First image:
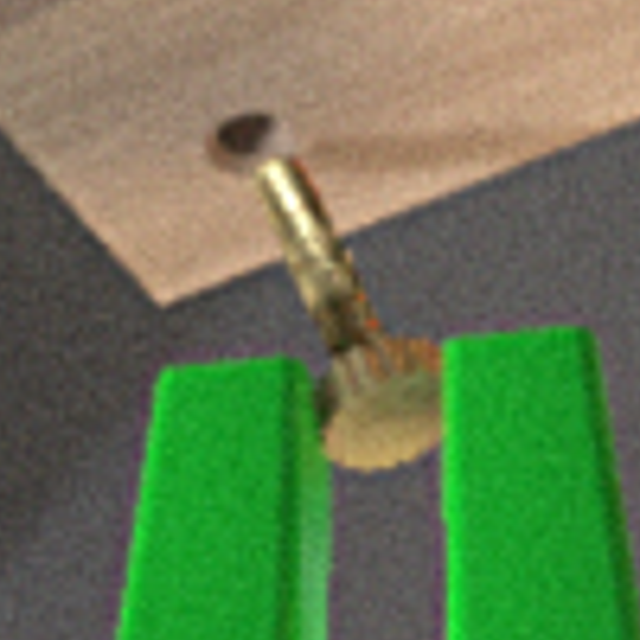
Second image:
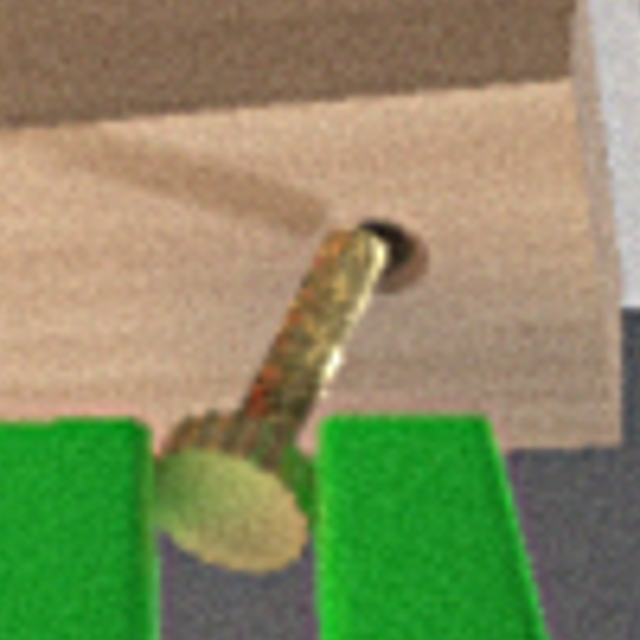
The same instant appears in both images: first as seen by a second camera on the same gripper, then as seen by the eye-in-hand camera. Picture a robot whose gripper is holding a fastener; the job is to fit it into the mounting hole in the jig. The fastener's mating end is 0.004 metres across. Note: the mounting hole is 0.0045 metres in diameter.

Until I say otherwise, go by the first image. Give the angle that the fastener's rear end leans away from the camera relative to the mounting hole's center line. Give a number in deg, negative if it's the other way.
-2
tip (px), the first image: [278, 175]
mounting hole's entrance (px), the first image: [250, 145]
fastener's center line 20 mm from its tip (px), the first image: [378, 389]
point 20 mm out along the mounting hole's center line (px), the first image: [287, 378]
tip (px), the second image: [354, 249]
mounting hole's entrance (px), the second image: [377, 257]
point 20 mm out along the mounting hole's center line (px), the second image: [343, 491]
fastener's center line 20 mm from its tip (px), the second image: [242, 475]
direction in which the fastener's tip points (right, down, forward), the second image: [0.34, -0.65, 0.68]
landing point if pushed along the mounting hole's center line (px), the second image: [356, 232]
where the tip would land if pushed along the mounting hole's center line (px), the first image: [275, 157]
